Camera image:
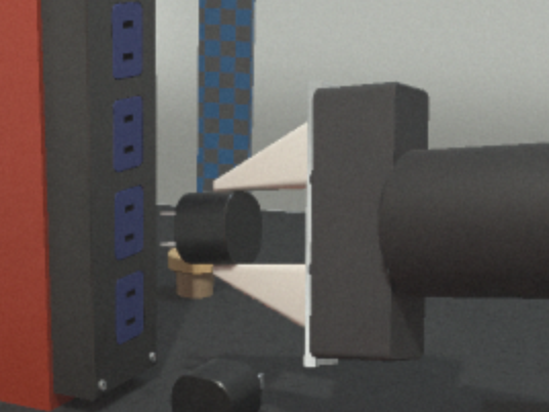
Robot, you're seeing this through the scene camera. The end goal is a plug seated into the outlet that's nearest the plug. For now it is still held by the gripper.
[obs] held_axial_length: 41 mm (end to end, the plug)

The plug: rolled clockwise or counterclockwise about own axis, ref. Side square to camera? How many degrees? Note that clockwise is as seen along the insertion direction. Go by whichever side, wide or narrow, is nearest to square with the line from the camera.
Unclear from this view: somewhere between 15° clockwise and 13° counterclockwise. A closer look or another angle would help.
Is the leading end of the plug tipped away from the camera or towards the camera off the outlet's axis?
away
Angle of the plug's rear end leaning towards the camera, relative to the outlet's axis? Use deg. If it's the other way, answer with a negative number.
11
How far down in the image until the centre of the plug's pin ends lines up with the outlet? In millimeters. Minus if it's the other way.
-0.6
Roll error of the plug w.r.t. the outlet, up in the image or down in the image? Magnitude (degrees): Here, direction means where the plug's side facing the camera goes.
Can't tell exactly from this view: somewhere between 30° up and 1° up. I'd look again from closer, or from another side.
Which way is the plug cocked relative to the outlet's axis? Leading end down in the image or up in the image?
down
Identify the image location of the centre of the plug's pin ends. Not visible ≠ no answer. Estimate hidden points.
(164, 229)
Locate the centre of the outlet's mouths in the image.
(129, 222)
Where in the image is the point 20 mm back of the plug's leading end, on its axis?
(202, 228)
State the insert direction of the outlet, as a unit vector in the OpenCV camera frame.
[-0.91, -0.17, 0.38]
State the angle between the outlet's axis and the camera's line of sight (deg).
60
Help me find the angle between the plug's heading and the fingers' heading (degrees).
0
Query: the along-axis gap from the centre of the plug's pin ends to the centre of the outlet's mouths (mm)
17.3
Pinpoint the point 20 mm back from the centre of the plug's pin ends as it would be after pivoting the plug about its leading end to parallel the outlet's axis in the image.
(206, 235)
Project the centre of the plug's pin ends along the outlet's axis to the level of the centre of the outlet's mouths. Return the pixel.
(129, 224)
